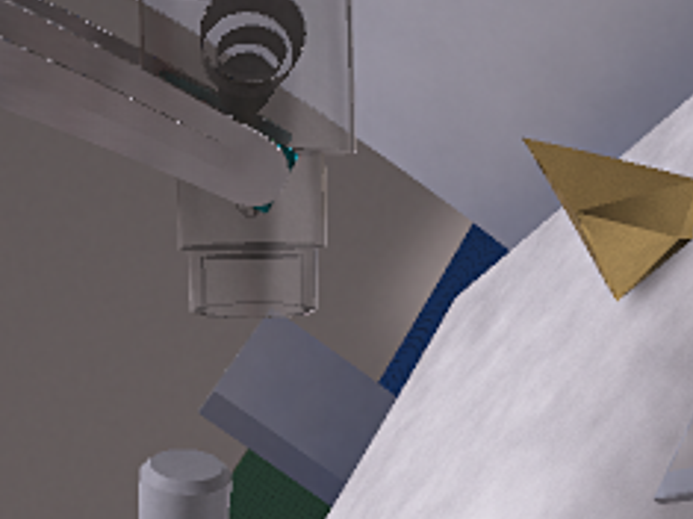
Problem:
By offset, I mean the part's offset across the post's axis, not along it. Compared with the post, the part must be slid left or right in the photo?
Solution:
Left
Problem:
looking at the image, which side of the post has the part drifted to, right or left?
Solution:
right
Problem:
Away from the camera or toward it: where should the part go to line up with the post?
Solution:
Toward it
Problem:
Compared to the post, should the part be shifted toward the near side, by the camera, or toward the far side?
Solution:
Toward the near side, 8.0 mm.
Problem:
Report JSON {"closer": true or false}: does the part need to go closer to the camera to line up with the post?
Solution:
{"closer": true}
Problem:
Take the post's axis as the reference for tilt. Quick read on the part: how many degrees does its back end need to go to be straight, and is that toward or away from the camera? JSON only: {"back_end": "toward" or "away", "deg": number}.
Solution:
{"back_end": "toward", "deg": 9}
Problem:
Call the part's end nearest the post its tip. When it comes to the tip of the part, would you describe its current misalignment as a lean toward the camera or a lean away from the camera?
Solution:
Toward
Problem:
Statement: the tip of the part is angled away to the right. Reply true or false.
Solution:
true
